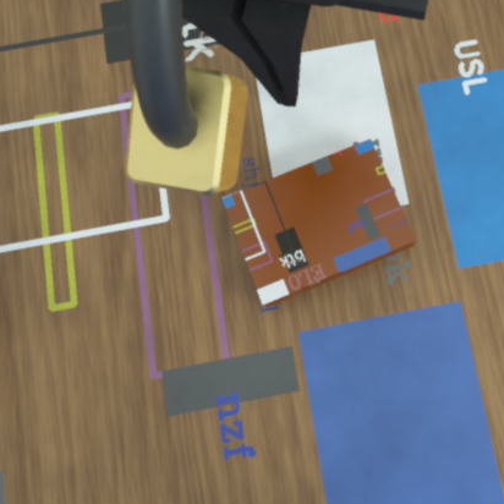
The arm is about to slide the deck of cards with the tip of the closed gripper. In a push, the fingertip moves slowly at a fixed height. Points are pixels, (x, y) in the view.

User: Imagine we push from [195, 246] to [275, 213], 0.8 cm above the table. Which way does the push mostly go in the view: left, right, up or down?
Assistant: right

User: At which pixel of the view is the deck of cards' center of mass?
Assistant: [319, 222]

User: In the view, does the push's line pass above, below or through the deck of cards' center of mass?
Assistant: Above it

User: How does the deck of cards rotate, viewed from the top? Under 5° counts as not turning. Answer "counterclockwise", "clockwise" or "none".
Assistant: clockwise
